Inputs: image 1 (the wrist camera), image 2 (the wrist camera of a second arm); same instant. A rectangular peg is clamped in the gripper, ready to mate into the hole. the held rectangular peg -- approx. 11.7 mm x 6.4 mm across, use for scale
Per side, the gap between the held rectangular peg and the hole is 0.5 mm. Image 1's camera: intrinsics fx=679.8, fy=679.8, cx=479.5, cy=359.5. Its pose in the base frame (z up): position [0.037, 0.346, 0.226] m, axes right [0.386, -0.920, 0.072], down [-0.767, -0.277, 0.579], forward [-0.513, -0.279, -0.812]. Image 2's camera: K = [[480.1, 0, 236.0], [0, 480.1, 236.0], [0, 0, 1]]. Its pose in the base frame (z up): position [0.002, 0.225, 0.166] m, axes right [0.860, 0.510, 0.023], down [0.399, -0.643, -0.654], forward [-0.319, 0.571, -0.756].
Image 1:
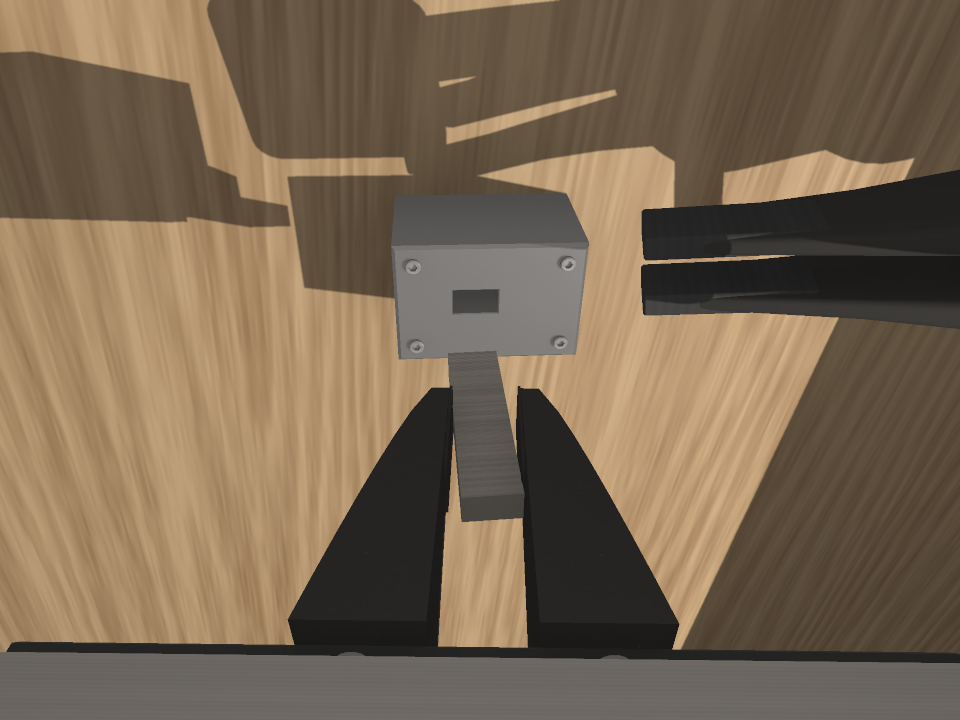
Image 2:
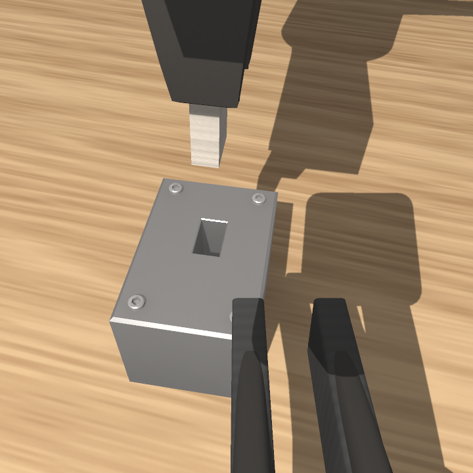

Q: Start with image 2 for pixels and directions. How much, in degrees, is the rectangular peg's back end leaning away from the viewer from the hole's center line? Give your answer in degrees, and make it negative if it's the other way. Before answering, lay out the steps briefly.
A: If it were straight, the rectangular peg would be seen about 51° from end-on
It's seen about 50° from end-on
Its back end leans 51 - 50 = 1° toward the viewer, so its leading end points away from the viewer
=> -1
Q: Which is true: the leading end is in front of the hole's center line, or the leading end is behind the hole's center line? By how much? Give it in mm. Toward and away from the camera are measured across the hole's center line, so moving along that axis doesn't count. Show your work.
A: Image 2: leading end at (209, 150), hole at (210, 236)
Image 1: leading end at (472, 362), hole at (475, 302)
Let g be the gap along the axis, d the offset away from image 2's camera, and s the offset to the right in image 2
s ≈ 0.4 mm
In image 2 it looks 20.9 mm out along the axis: 0.65 g + 0.76 d = 20.9
In image 1 it looks -2.7 mm across the axis (right is positive): -1.0 d - 0.08 s = -2.7
Solving: g = 29.0 mm, d = 2.7 mm
=> 2.7 mm behind
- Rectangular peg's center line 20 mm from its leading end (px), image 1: (479, 414)
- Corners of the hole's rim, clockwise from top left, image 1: (452, 290), (498, 289), (497, 312), (452, 314)
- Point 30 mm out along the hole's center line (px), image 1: (483, 364)
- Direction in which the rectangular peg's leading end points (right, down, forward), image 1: [-0.09, -0.56, 0.82]
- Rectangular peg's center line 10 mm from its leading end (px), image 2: (209, 115)
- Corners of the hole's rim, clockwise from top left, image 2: (201, 219), (226, 222), (219, 256), (192, 252)
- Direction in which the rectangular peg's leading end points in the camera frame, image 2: [-0.04, 0.64, 0.77]
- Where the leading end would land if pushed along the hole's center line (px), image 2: (211, 229)
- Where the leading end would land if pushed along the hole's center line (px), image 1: (465, 302)
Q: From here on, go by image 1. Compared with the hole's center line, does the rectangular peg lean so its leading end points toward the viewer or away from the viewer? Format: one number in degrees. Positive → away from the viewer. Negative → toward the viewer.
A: 1
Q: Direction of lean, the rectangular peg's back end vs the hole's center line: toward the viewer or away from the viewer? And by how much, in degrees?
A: 1° toward
